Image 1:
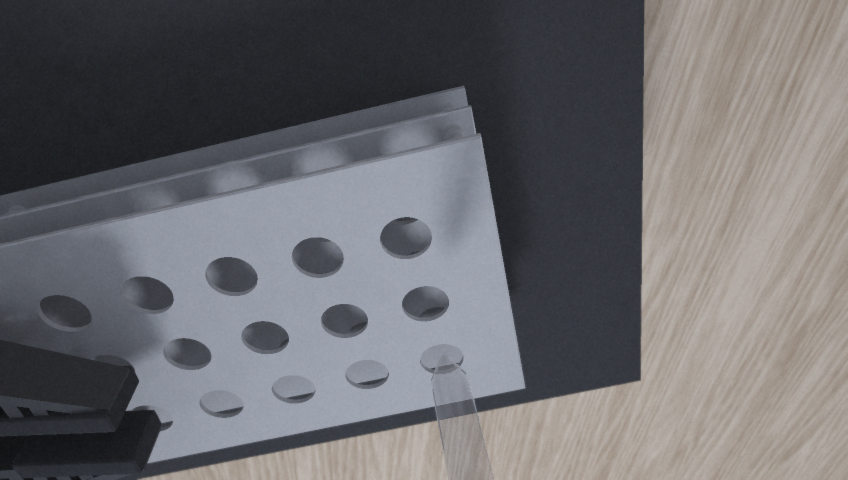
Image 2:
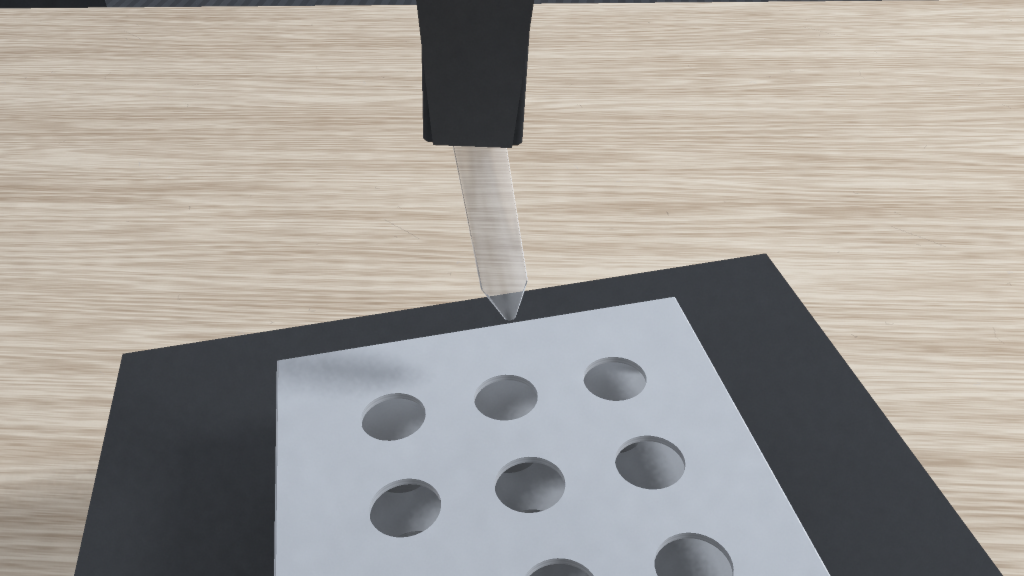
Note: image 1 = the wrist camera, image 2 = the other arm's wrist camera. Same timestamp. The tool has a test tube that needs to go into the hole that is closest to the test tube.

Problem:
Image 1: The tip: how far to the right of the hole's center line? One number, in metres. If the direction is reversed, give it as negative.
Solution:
0.0031
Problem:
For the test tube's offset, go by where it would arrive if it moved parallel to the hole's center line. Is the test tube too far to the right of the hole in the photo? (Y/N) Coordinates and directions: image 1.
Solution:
Y
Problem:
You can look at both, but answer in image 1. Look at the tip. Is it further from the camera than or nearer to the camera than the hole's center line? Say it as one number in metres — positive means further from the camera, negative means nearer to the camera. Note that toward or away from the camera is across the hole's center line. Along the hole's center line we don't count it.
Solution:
0.0018
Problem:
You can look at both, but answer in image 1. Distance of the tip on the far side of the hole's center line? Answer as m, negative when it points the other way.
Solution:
0.0018
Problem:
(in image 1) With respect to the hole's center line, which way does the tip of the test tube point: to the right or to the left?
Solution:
left
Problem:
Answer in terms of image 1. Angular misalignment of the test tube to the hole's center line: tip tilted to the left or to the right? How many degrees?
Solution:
3° left
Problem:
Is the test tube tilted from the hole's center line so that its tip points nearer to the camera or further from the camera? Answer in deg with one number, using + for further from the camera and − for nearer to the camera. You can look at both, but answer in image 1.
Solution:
5
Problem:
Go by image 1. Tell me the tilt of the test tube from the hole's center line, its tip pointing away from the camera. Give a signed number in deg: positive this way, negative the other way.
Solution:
5
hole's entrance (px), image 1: (425, 304)
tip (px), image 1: (444, 357)
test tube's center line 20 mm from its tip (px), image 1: (458, 422)
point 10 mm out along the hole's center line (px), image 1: (428, 331)
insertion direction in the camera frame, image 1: [-0.07, -0.59, 0.81]
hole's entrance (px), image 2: (505, 396)
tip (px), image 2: (509, 316)
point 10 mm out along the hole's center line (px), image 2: (503, 359)
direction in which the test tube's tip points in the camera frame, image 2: [0.14, 0.81, 0.57]
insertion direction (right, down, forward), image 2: [0.04, 0.79, 0.62]
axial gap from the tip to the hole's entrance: 0.0176 m
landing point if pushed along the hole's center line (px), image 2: (513, 385)
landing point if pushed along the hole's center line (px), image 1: (437, 307)
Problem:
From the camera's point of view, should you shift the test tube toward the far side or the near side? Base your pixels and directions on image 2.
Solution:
The near side
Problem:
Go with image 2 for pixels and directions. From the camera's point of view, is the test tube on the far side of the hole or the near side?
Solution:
The far side
